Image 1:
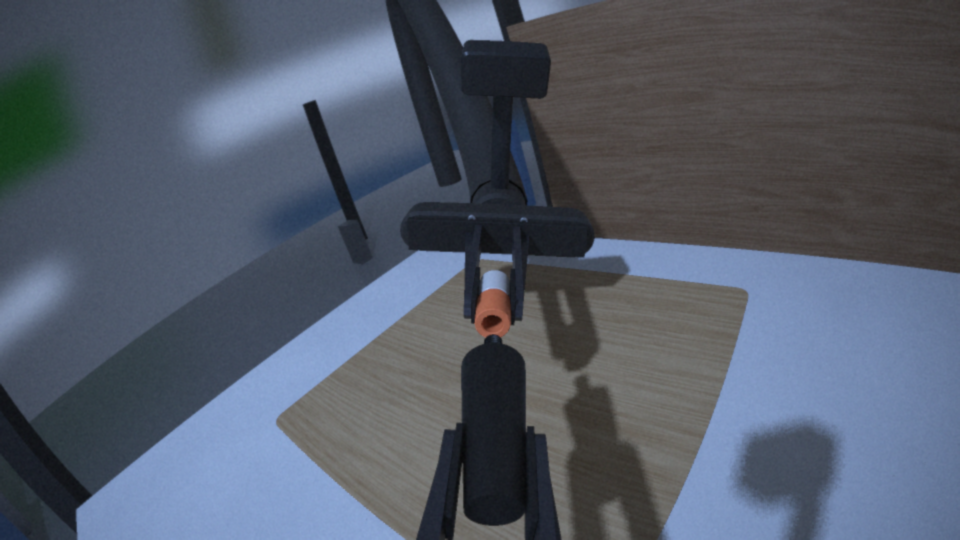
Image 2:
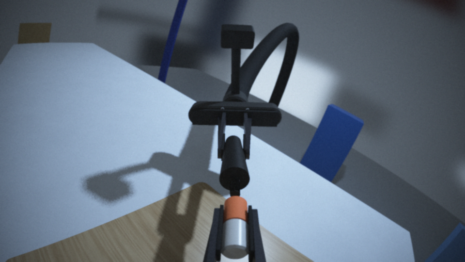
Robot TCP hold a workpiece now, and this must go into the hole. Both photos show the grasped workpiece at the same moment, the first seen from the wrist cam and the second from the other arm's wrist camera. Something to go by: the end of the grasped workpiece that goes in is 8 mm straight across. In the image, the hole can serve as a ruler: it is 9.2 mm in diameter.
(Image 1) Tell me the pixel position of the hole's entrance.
(492, 324)

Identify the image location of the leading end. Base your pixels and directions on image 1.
(493, 341)

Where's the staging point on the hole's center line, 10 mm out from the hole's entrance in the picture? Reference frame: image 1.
(491, 337)

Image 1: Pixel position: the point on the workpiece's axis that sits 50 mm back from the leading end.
(493, 430)

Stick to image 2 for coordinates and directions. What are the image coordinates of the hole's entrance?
(235, 203)

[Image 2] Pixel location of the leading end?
(235, 194)

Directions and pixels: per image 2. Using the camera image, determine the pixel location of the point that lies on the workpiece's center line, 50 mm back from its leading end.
(233, 158)

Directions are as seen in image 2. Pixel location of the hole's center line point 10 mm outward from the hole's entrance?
(235, 193)

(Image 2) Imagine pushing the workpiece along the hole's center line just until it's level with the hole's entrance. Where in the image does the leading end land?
(234, 205)

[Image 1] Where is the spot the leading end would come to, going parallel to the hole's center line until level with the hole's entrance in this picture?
(493, 327)

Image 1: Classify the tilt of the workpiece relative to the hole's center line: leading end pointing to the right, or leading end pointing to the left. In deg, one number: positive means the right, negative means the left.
-2

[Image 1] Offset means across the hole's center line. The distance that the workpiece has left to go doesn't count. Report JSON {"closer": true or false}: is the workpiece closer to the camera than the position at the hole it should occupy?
{"closer": false}

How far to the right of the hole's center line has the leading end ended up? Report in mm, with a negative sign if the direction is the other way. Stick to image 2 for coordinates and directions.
-1

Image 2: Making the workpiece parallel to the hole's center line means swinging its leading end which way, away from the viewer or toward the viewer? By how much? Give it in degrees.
0 deg
